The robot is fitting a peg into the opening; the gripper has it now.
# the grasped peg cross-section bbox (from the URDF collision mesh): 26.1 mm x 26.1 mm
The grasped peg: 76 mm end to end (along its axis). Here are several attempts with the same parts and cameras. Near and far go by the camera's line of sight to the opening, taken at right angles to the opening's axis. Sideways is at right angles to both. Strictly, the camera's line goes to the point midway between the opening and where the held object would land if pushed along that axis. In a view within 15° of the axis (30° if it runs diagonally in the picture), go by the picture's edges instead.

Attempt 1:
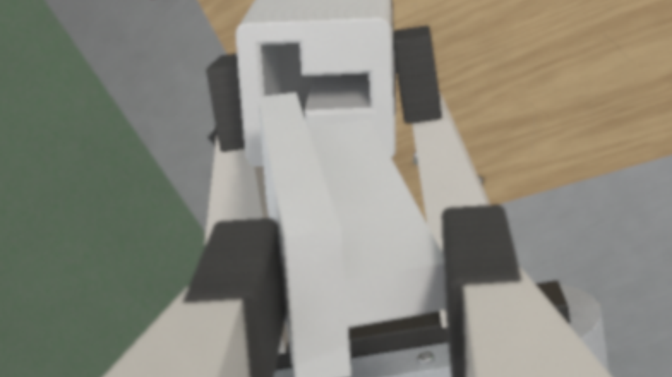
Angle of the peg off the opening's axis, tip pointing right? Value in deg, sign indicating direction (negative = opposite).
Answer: -10
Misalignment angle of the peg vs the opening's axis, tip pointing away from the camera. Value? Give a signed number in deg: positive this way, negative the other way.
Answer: 6
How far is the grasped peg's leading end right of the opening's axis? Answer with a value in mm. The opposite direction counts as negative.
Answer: 3
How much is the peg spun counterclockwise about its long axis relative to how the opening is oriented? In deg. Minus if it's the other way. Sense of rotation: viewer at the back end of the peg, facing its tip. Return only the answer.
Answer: 0
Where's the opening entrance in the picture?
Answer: [317, 93]
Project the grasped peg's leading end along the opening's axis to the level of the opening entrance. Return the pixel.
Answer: [323, 116]

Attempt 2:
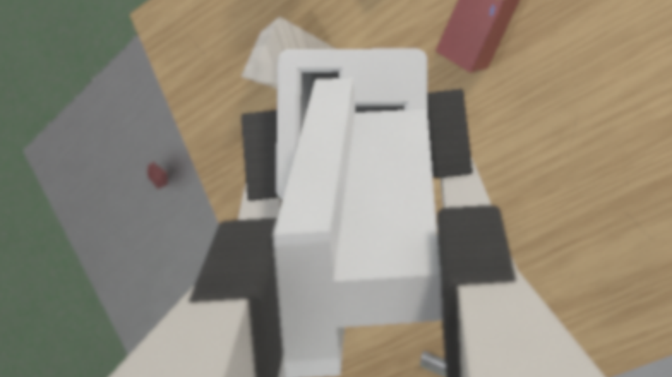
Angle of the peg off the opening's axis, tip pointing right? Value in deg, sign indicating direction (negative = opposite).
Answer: 0
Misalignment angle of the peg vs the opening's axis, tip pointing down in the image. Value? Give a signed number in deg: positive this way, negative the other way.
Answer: -17
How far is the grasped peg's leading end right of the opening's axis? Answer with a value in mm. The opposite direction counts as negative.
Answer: 6
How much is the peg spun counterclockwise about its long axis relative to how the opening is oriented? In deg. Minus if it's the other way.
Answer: 3
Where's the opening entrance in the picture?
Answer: [352, 124]
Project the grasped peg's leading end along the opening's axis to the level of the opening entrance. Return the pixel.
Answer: [375, 123]

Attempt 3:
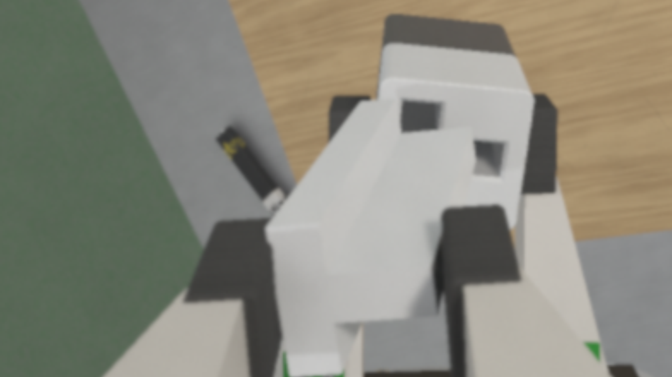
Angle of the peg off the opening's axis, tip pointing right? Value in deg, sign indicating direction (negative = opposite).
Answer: 9
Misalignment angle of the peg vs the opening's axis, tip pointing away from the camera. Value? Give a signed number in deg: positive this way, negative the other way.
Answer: 5
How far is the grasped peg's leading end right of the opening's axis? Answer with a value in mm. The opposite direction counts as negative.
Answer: -7
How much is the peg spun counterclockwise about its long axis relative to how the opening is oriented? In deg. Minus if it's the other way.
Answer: 14
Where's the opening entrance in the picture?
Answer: [449, 157]
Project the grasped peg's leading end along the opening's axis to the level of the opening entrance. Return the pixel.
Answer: [419, 135]

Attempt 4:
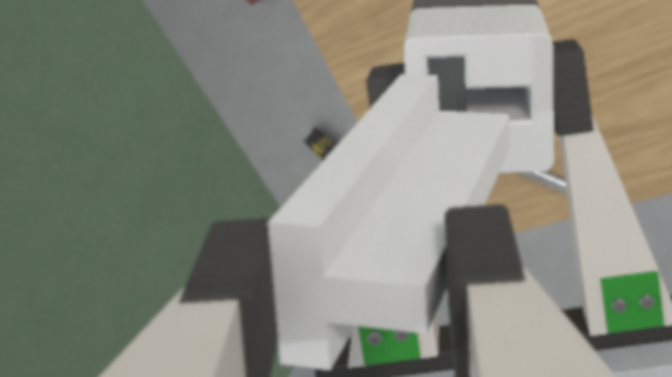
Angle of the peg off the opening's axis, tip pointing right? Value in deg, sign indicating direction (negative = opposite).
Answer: 13
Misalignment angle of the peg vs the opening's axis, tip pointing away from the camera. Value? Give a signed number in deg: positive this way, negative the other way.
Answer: 0
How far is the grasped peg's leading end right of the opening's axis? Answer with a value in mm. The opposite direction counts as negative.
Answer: -6
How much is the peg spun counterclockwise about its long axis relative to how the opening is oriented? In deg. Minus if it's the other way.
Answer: 0
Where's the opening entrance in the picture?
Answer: [480, 106]
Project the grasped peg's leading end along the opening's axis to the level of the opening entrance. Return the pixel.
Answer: [456, 95]

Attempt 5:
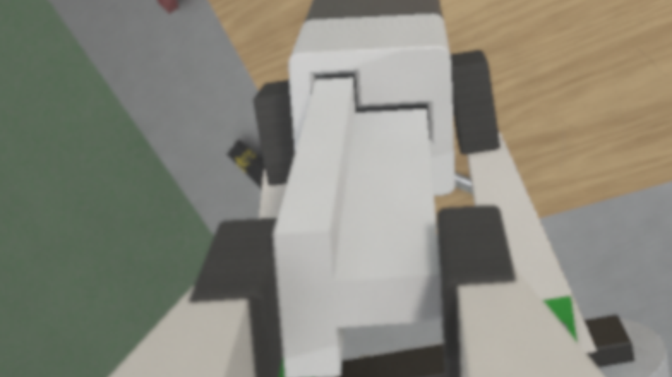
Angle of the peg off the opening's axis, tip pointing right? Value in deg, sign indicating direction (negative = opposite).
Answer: 0
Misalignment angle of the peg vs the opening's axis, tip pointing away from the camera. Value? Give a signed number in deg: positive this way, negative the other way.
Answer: 0
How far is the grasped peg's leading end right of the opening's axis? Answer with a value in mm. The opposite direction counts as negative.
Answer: 0
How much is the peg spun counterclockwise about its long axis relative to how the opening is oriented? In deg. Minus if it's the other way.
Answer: 0
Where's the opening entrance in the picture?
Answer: [373, 126]
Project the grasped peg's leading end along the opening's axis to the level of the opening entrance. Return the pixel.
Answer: [373, 126]

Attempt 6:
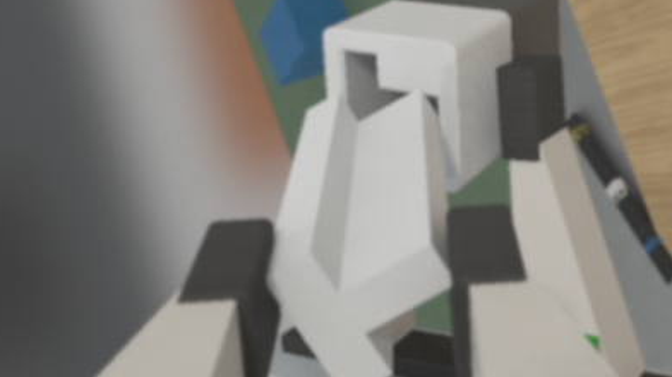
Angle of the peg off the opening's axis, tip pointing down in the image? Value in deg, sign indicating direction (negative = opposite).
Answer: -17
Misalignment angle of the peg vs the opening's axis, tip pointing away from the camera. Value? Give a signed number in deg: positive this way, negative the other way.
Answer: 27
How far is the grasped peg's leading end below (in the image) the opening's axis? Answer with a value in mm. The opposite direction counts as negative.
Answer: 3
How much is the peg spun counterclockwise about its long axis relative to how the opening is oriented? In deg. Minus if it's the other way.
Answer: 27
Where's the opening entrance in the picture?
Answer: [389, 109]
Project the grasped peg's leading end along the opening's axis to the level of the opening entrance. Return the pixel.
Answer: [399, 117]
